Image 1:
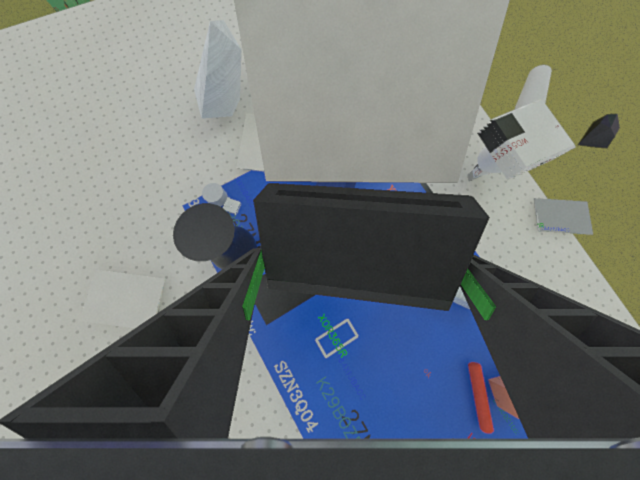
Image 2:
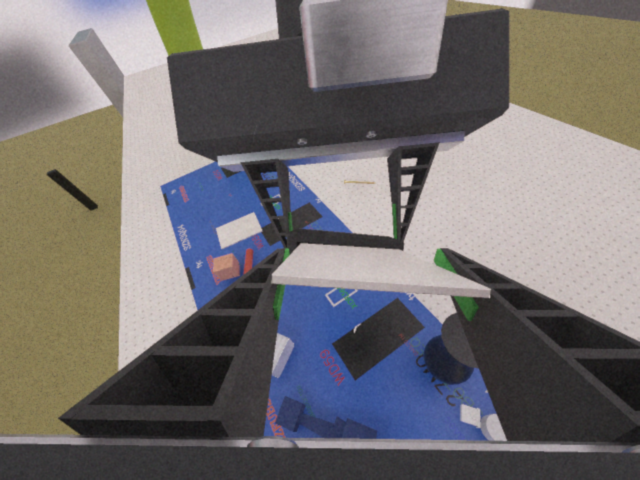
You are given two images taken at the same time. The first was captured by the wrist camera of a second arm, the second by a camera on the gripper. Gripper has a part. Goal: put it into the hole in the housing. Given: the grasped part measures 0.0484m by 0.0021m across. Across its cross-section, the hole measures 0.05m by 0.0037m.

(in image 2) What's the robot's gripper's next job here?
Tilt the part's rear end 3° to the left, pivoting on its leading end. Move the part 2.5 mm to the left and 1.3 mm toward the bottom of the picture. Then guide it straight in.
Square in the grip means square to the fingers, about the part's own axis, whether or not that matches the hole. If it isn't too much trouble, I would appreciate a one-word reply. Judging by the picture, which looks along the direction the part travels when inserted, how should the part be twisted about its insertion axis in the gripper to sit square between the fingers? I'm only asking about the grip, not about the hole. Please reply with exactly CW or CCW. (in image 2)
CCW
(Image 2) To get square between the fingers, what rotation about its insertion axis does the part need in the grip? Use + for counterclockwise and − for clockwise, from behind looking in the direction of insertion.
4°
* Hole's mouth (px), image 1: [364, 198]
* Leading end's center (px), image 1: [356, 180]
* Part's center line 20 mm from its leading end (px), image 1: [360, 91]
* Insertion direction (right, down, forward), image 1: [0.00, 0.82, 0.57]
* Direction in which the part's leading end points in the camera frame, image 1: [0.05, 0.82, 0.57]
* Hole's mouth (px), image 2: [344, 249]
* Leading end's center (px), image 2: [349, 248]
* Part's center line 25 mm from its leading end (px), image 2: [356, 256]
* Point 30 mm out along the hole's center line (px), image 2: [346, 260]
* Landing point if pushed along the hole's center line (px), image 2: [349, 247]
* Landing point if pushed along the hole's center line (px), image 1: [355, 199]
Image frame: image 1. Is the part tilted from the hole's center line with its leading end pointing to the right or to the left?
Right
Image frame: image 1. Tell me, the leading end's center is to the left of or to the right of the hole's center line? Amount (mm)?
2.4 mm left
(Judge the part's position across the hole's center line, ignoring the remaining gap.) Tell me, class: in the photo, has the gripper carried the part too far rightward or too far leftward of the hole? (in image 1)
It has carried it too far leftward.
